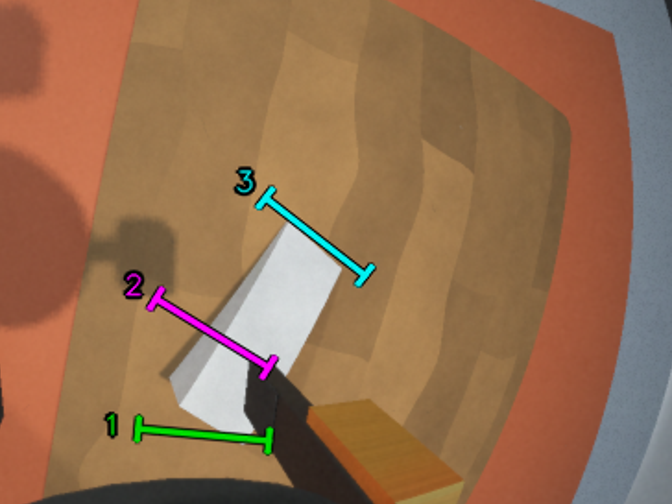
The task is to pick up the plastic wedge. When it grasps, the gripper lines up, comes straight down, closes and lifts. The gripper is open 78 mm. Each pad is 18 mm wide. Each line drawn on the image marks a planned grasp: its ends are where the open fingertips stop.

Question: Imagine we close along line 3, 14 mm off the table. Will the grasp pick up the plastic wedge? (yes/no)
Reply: no
